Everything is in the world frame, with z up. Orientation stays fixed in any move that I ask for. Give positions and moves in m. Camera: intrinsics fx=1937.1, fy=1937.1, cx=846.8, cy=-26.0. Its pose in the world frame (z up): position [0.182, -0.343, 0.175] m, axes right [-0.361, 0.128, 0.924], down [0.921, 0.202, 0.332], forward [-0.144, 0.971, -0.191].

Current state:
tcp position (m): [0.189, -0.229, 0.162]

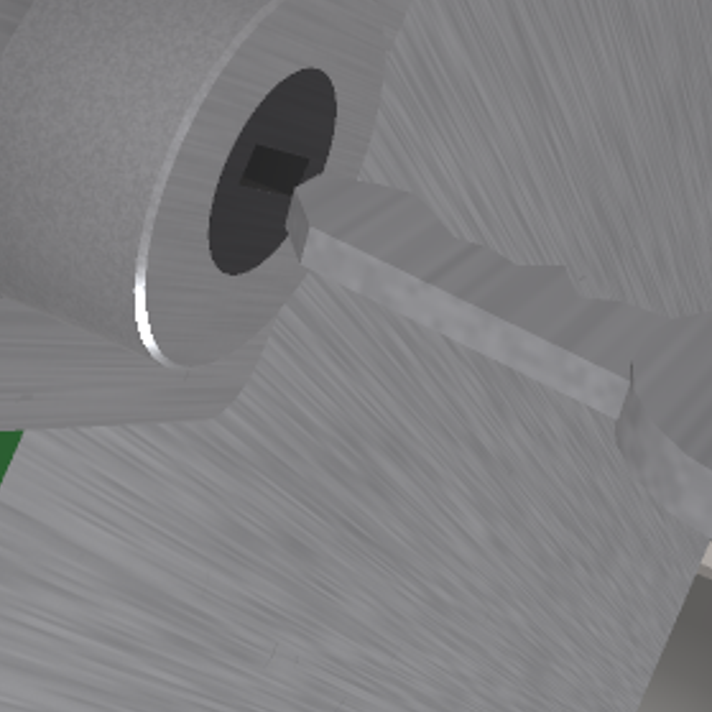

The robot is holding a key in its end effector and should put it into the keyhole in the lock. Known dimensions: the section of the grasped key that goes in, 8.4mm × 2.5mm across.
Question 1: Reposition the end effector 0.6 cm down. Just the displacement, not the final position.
[0.000, 0.000, -0.006]
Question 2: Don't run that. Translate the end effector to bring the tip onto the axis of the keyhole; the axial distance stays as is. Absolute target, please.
[0.189, -0.217, 0.162]
